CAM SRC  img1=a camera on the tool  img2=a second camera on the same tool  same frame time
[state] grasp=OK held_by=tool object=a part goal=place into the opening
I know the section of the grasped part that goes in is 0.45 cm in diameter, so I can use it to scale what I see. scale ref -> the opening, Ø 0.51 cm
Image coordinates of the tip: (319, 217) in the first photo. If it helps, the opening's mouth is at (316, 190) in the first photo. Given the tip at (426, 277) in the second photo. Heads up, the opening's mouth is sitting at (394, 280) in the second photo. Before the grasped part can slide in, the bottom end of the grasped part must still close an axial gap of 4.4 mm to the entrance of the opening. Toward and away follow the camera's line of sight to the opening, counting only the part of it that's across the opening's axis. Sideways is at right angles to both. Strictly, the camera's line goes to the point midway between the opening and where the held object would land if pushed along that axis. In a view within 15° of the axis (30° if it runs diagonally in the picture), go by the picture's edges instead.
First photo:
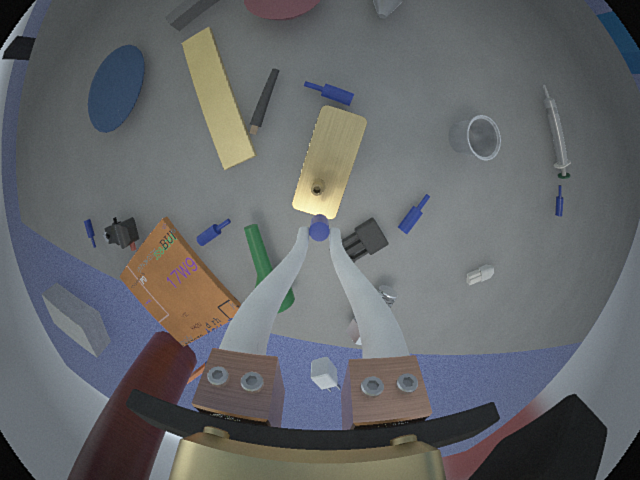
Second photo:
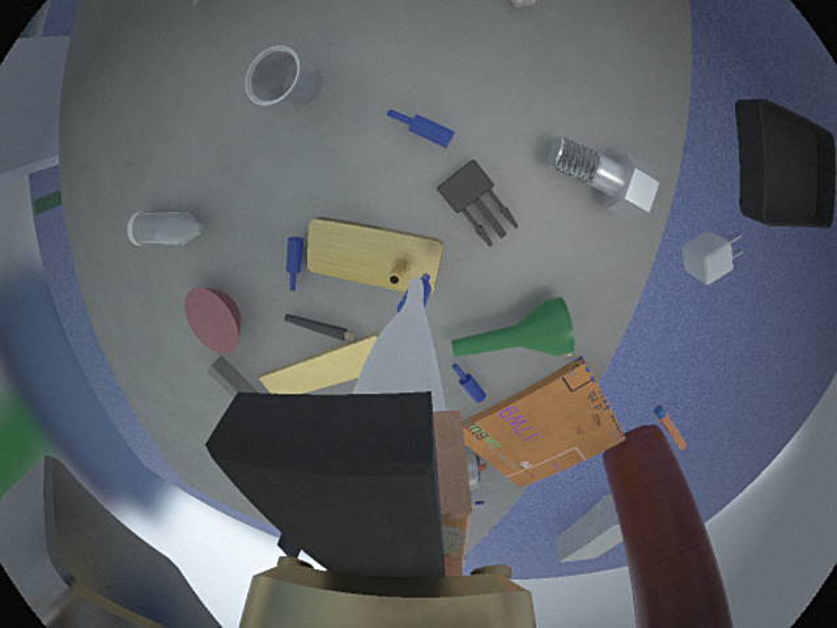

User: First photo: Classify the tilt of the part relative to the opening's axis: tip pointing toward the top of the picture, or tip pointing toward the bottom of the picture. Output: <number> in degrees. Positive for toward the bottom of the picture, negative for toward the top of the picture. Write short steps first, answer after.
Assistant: Tip at (319, 217)
30 mm back along its center line: (319, 228)
If it were straight, that would be at (319, 231)
The difference has a component of 3.6 px toward the top of the picture
At about 1.65 px/mm, that's 3.6 / 1.65 = 2.2 mm
Its rear end leans asin(2.2 / 30) = 4° that way, so its tip points toward the bottom of the picture
Answer: 4
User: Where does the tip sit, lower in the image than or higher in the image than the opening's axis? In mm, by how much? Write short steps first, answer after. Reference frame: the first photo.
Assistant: Tip at (319, 217), opening at (316, 190)
Gap along the axis ≈ 4.4 mm
Pushed straight in, it lands at (320, 215)
Its miss has a component of 25.7 px toward the bottom of the picture
Scale that way ≈ 1.38 px/mm
Offset = 25.7 / 1.38 = 18.6 mm
Answer: Lower, 18.6 mm
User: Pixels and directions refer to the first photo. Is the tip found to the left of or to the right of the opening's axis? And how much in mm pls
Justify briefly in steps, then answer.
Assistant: Tip at (319, 217), opening at (316, 190)
Gap along the axis ≈ 4.4 mm
Pushed straight in, it lands at (320, 215)
Its miss has a component of 3.1 px to the right
Scale that way ≈ 1.42 px/mm
Offset = 3.1 / 1.42 = 2.2 mm
Answer: Right, 2.2 mm
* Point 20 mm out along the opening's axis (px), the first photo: (315, 195)
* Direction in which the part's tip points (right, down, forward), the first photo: [0.01, -0.30, 0.95]
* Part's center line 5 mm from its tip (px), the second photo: (424, 280)
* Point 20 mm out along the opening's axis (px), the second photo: (386, 295)
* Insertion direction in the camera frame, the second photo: [0.13, -0.47, 0.87]
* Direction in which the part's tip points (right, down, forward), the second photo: [0.20, -0.47, 0.86]
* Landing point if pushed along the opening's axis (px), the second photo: (427, 274)
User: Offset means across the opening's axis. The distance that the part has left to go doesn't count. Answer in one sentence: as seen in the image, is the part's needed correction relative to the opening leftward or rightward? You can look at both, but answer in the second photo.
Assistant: Its needed correction is leftward.
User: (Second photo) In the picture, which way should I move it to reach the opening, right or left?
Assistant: left
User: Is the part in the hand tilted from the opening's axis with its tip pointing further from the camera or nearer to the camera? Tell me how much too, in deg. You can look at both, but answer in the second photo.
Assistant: Nearer, 2°
